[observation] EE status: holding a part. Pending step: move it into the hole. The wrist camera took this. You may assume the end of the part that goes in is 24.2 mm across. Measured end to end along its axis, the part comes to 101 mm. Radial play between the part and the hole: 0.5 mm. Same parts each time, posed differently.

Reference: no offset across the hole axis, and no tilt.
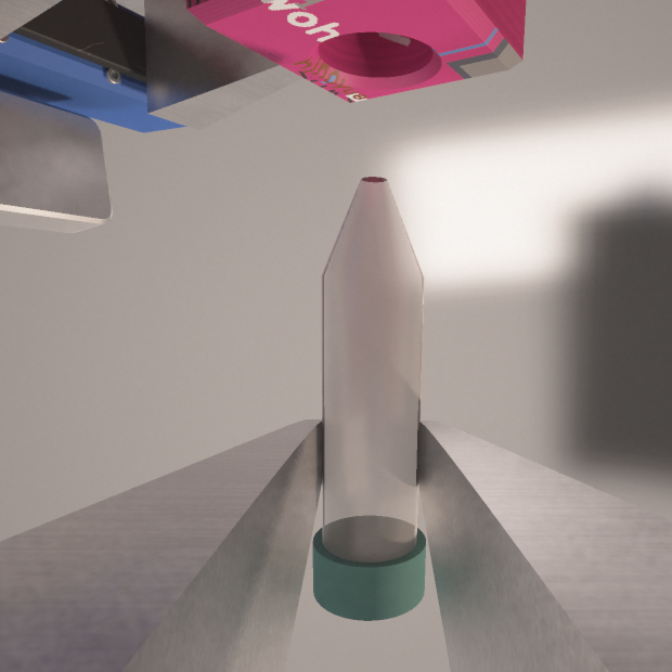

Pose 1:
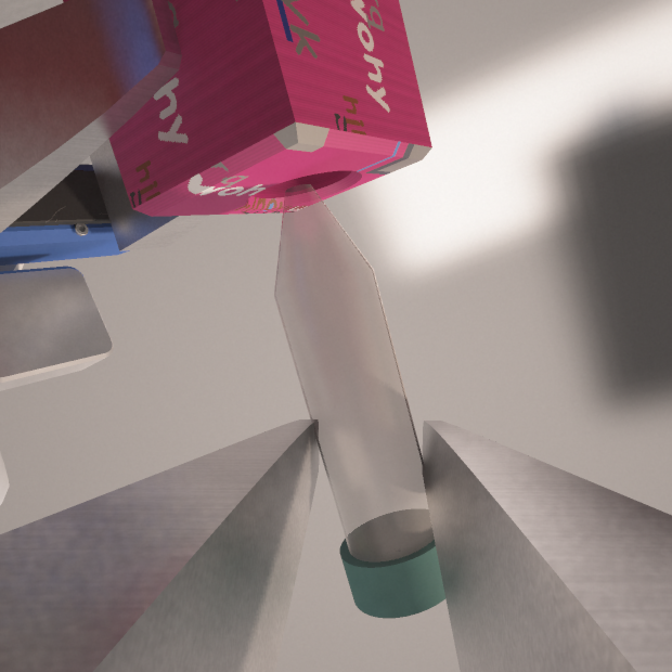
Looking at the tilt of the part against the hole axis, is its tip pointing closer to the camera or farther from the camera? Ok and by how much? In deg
0 deg

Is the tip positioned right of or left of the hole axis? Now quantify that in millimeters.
1 mm left

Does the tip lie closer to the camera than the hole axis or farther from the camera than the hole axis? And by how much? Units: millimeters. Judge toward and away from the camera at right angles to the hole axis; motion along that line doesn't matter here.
9 mm closer

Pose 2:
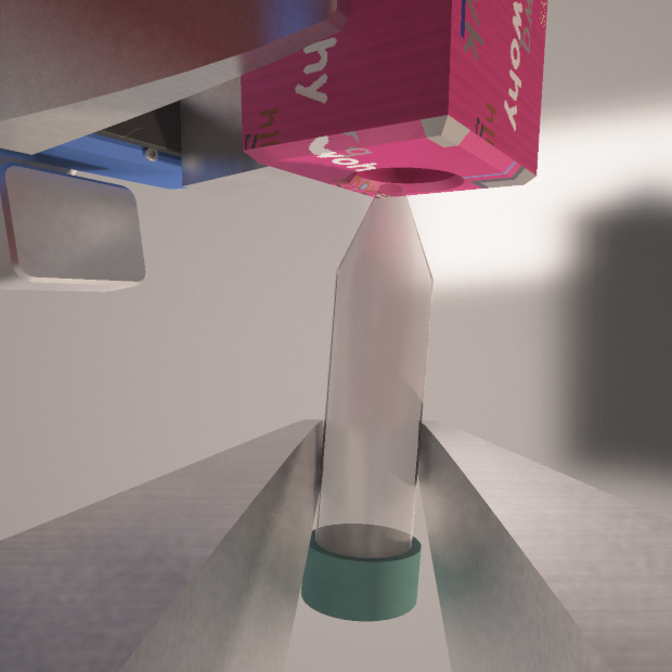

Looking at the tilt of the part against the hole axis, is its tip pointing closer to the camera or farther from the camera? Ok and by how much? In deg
8 deg farther

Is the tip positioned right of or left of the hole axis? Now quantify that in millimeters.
3 mm left

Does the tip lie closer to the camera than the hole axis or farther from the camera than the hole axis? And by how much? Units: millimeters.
0 mm
